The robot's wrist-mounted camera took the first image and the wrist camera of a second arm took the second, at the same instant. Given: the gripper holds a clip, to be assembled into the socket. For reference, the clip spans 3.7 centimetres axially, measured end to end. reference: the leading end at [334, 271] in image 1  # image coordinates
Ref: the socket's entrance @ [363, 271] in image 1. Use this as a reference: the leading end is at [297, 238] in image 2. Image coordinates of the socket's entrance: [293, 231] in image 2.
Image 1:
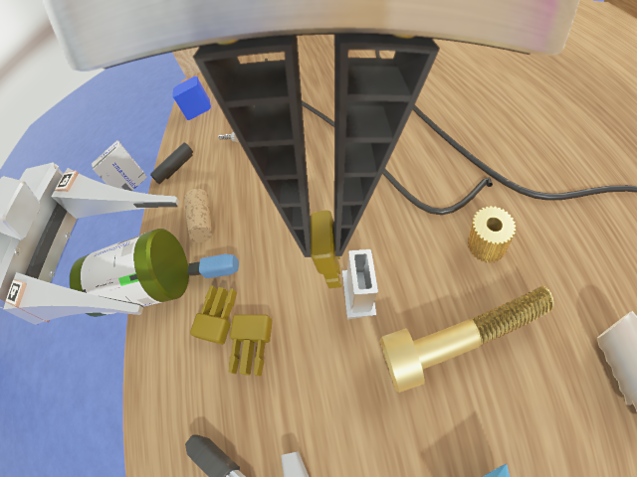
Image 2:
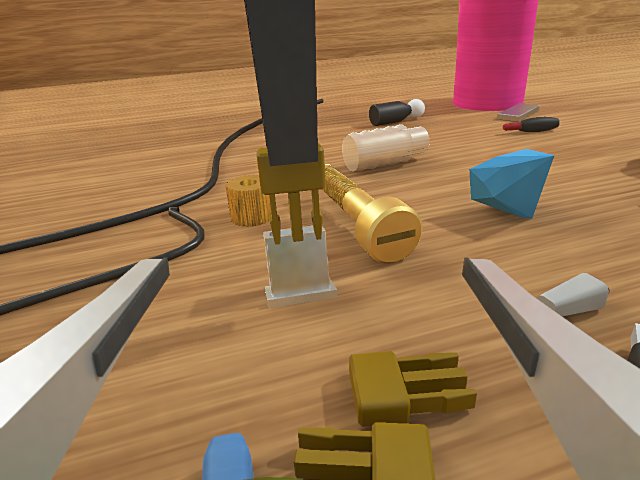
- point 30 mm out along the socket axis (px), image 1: [368, 239]
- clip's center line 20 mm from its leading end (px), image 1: [327, 252]
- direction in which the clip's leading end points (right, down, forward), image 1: [0.21, 0.56, 0.80]
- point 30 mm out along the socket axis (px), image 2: [286, 162]
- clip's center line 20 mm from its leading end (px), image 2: [293, 192]
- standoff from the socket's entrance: 0.8 mm
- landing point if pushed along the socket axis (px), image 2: [297, 240]
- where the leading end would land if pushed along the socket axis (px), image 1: [334, 272]
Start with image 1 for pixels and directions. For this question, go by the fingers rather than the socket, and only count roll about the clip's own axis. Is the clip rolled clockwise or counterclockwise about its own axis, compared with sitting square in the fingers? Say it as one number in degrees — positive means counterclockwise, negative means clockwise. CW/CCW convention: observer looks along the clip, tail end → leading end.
0
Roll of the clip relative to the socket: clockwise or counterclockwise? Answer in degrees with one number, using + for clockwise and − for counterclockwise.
+3
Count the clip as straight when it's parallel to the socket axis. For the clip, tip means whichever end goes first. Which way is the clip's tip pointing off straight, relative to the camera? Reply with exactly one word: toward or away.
away
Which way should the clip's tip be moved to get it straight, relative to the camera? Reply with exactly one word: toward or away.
toward
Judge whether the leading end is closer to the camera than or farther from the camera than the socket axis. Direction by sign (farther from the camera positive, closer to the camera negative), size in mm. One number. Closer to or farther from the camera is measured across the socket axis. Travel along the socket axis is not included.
-2.8
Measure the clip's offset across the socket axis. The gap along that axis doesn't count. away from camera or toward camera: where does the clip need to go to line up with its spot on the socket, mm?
away from camera, 2.8 mm
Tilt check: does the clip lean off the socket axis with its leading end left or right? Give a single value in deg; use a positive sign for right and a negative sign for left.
+10
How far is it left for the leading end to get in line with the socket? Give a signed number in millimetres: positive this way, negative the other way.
-14.9
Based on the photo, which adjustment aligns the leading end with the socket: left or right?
right
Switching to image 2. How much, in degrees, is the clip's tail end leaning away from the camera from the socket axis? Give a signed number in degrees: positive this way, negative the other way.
-10
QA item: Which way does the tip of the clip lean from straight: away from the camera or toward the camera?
The tip leans 10° away from the camera.
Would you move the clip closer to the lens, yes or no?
No
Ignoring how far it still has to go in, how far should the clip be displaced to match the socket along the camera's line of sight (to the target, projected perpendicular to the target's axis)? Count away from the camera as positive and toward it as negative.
+15.1 mm
